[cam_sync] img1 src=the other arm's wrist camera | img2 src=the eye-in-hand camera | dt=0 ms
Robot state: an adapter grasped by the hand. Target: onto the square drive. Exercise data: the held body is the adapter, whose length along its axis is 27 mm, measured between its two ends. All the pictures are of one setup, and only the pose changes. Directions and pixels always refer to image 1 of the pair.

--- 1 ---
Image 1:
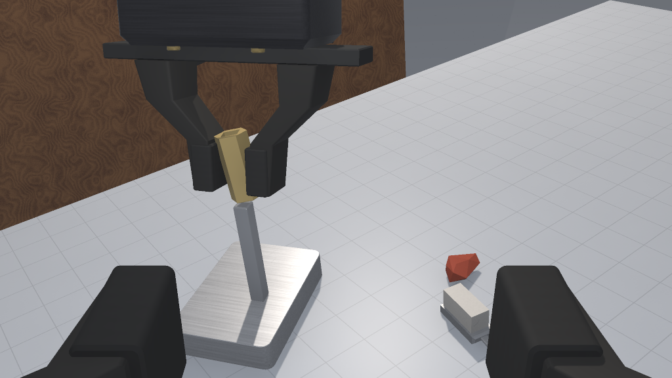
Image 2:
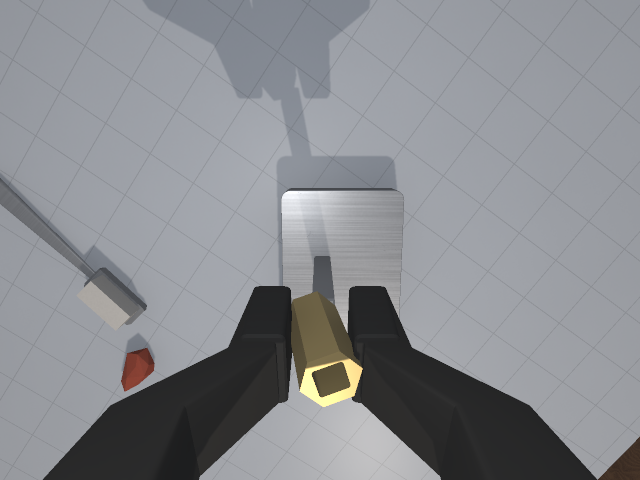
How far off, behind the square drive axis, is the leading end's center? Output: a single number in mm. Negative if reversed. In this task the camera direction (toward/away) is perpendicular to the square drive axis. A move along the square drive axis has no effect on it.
-2.2
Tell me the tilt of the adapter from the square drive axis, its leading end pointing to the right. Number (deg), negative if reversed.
+5

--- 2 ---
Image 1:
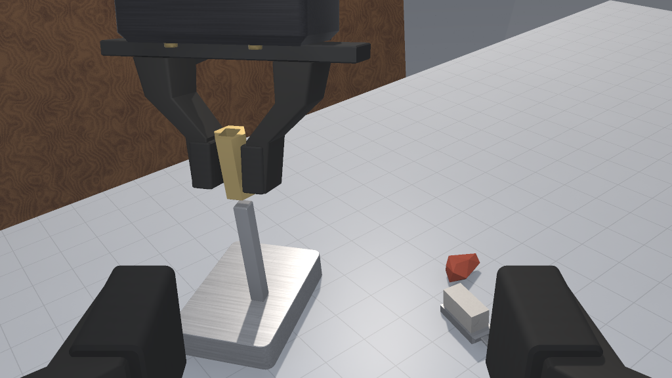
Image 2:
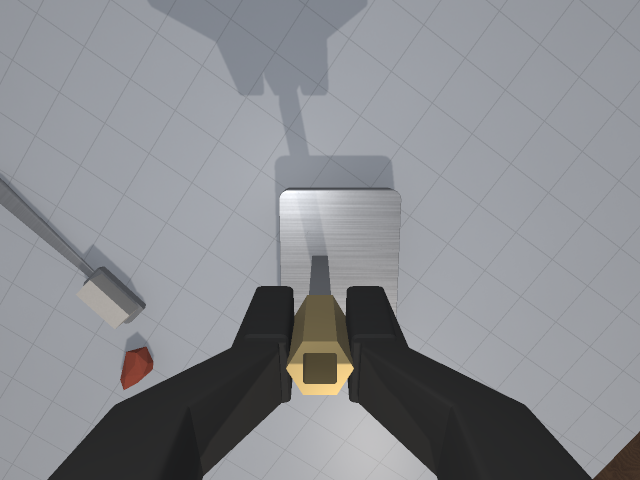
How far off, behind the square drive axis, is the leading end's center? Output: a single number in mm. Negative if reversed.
0.0
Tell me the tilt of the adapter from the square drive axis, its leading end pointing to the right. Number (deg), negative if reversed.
0
